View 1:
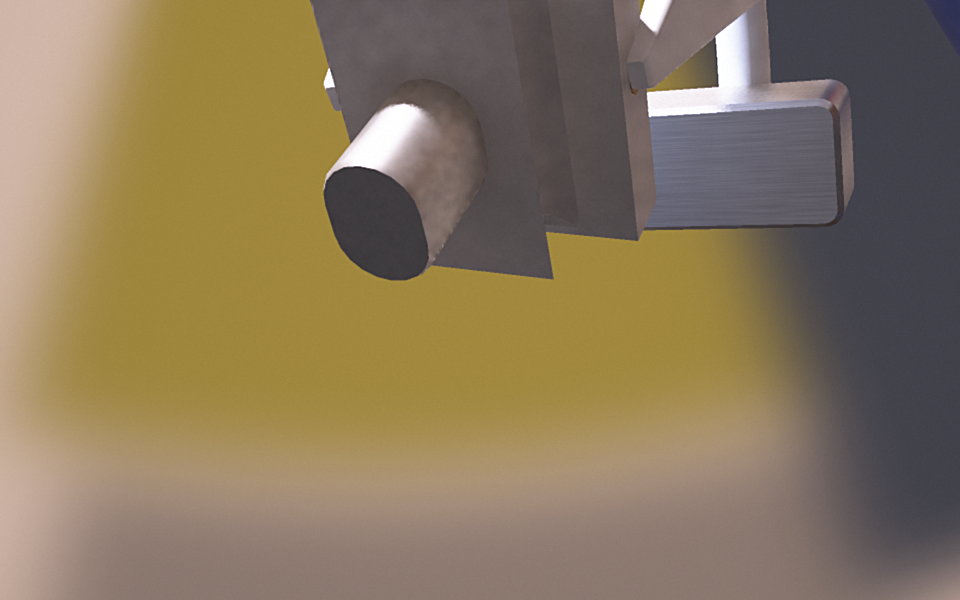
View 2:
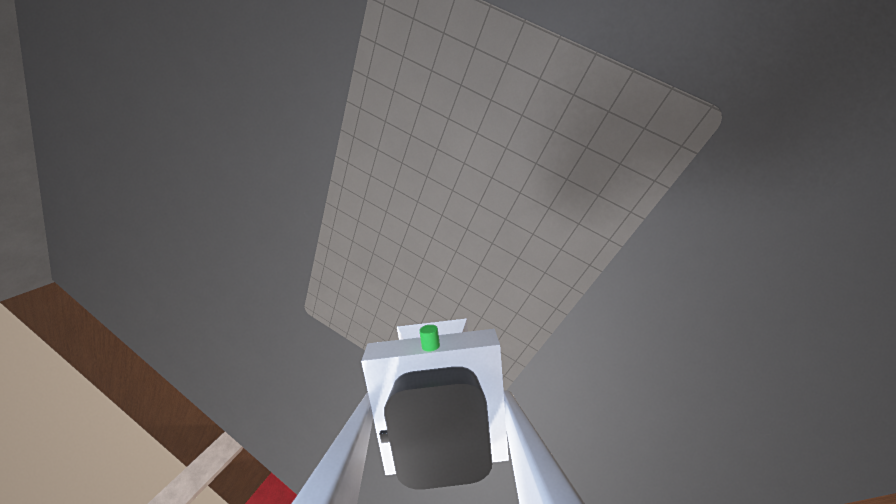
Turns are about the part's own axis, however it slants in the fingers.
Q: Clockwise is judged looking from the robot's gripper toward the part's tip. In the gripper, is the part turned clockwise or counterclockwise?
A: Counterclockwise
